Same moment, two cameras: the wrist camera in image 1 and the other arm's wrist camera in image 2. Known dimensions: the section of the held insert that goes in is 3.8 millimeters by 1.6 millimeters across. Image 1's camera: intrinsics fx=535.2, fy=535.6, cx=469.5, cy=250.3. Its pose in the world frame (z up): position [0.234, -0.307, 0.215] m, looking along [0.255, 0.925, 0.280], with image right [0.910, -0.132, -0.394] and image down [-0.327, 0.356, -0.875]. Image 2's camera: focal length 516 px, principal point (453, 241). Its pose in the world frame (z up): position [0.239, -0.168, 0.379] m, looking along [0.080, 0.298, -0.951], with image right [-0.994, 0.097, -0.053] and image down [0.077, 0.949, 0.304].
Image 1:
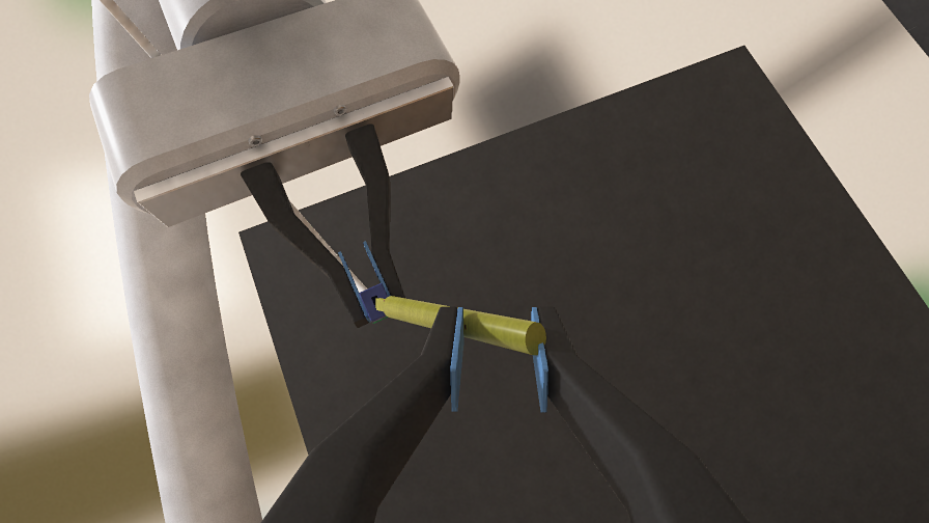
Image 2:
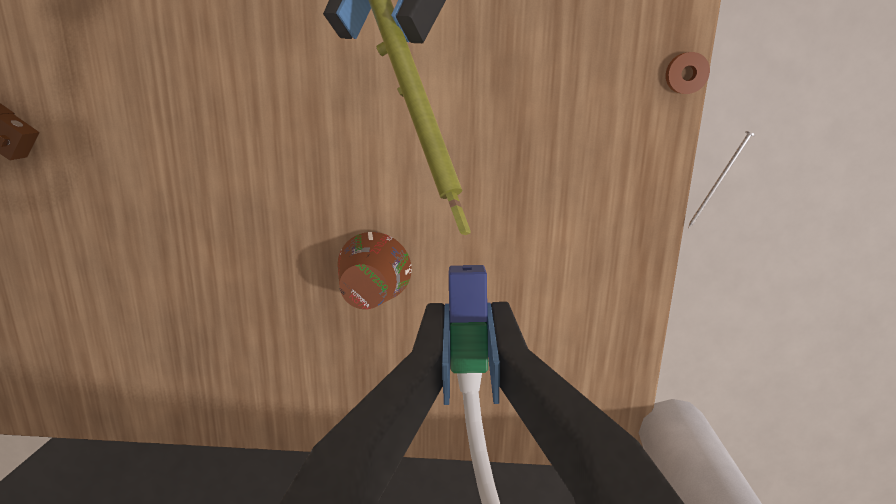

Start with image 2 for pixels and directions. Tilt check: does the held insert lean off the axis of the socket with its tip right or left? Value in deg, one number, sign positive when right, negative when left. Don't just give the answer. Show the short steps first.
Tip at (465, 233)
50 mm back along its center line: (400, 55)
If it were straight, that would be at (461, 14)
The difference has a component of 65.9 px left
At about 4.12 px/mm, that's 65.9 / 4.12 = 16.0 mm
Its tail end leans asin(16.0 / 50) = 19° that way, so its tip points right
Answer: +19
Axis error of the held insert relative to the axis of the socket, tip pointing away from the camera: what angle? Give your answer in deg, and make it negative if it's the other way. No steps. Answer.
-18
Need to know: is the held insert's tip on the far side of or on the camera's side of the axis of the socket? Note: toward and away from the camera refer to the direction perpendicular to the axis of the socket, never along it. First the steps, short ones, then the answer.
Tip at (465, 233), socket at (467, 268)
Gap along the axis ≈ 8.2 mm
Pushed straight in, it lands at (466, 267)
Its miss has a component of 0.9 px away from the camera
Scale that way ≈ 0.7 px/mm
Offset = 0.9 / 0.7 = 1.3 mm
Answer: far side
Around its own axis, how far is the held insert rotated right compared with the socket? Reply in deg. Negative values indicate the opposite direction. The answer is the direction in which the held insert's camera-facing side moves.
-18
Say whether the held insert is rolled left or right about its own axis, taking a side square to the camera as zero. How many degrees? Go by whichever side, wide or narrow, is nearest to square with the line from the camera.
Unclear from this view: probably between 40 degrees left and 10 degrees left. A closer look or another angle would help.
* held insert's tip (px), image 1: (377, 303)
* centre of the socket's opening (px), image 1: (376, 302)
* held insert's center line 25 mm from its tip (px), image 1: (411, 311)
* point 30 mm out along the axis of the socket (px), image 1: (374, 295)
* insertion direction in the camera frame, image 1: [-0.15, 0.16, 0.98]
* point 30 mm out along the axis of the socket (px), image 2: (464, 140)
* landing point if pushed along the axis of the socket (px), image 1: (378, 305)
